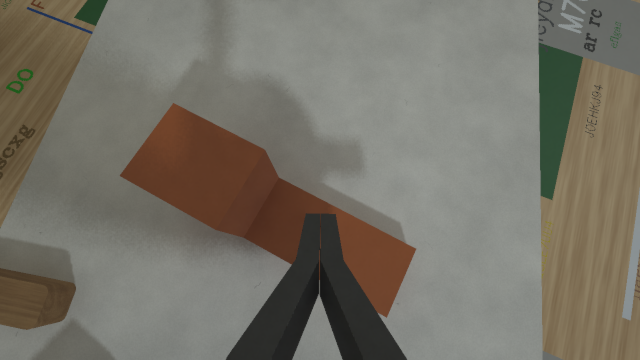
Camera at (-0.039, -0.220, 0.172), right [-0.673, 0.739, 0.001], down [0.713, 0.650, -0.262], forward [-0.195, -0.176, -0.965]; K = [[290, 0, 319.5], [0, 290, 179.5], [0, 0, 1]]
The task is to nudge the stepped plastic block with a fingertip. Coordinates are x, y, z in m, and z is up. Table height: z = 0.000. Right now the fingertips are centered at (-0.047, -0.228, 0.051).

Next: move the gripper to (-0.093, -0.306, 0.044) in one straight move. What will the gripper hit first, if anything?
The stepped plastic block

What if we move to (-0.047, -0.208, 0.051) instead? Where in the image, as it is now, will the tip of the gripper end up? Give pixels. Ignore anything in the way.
(356, 264)
